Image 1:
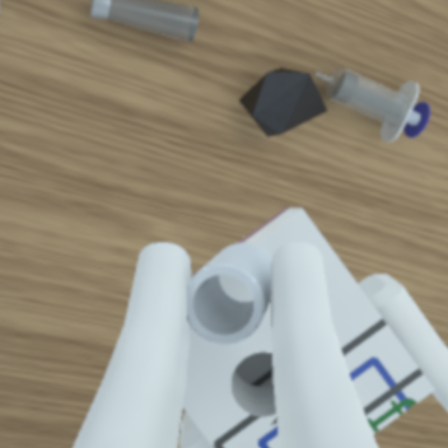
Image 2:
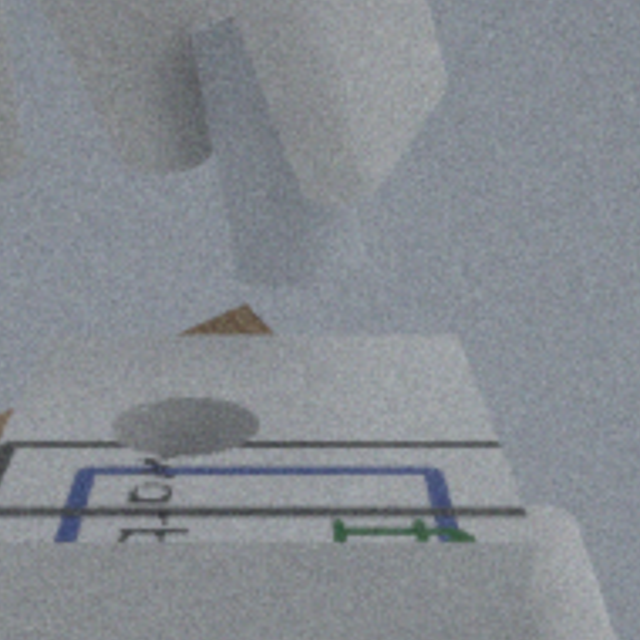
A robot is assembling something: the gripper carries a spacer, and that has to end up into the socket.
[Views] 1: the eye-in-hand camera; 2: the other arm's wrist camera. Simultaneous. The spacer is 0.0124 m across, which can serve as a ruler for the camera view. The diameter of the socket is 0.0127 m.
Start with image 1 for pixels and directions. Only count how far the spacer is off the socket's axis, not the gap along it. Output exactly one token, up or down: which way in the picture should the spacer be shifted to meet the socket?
down

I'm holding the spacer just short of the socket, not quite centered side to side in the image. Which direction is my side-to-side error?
Leftward.

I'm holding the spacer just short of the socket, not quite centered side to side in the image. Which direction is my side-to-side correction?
Rightward.

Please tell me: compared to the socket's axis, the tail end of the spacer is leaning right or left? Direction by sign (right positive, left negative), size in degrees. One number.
-7.9

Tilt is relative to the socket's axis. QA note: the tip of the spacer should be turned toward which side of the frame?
Left

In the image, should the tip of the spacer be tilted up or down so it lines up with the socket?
down

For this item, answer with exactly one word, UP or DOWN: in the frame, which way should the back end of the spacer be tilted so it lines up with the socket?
UP
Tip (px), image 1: [244, 276]
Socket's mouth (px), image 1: [263, 384]
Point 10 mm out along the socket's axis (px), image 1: [265, 398]
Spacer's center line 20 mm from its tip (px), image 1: [226, 301]
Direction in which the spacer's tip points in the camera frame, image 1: [0.13, -0.13, 0.98]
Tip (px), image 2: [298, 266]
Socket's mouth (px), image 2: [185, 425]
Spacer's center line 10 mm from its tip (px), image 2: [282, 161]
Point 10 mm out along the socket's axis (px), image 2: [181, 311]
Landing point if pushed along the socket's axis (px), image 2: [298, 345]
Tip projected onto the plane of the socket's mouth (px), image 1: [244, 272]

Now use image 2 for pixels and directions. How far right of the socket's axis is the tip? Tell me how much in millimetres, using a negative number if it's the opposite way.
10.4

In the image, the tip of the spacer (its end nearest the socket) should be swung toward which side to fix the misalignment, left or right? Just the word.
left

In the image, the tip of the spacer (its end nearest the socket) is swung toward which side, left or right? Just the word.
right
